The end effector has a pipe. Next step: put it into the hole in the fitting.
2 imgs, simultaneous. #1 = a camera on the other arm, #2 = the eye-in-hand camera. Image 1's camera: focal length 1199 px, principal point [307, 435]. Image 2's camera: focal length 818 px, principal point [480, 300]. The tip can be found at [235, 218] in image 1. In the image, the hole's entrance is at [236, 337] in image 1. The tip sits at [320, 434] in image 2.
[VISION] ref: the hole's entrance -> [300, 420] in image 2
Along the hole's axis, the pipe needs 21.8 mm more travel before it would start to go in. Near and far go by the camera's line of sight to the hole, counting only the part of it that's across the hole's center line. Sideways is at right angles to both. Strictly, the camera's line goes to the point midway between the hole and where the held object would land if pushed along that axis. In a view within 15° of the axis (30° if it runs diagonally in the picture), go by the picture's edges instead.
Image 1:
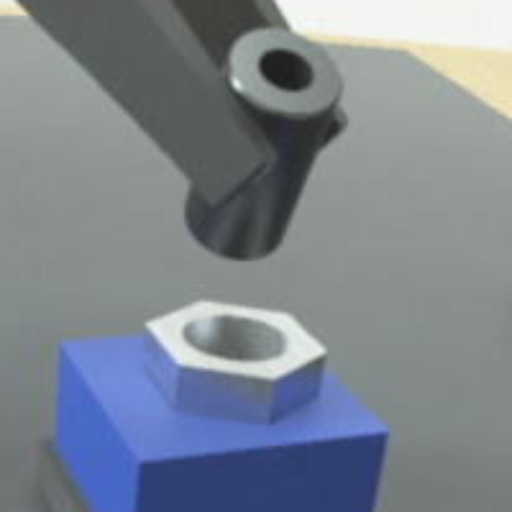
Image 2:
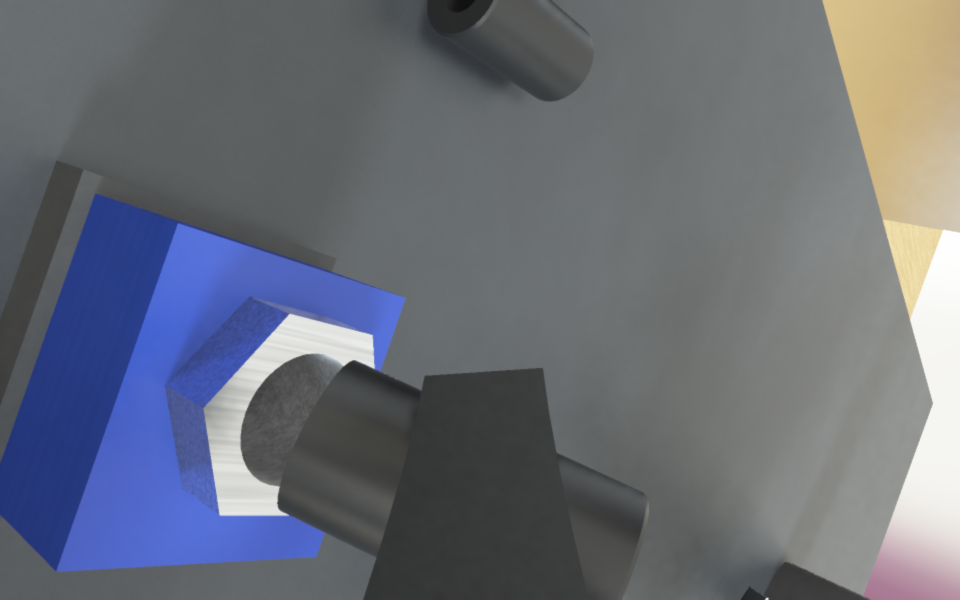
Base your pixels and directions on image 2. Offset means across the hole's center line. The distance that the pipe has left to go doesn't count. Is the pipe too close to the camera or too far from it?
Too close
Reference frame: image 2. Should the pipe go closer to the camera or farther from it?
Farther
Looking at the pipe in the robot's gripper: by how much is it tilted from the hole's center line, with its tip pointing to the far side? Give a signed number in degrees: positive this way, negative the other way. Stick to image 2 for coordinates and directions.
-31
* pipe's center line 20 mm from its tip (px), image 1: [255, 159]
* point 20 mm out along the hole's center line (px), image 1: [246, 253]
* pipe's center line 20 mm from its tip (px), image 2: [446, 494]
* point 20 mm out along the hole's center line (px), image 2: [377, 462]
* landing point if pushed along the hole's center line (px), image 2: [233, 387]
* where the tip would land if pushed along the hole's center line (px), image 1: [224, 307]
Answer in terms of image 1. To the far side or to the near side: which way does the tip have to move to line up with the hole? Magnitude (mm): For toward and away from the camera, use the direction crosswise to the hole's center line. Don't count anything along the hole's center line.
16.3 mm to the near side
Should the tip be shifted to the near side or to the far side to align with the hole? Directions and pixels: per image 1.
near side
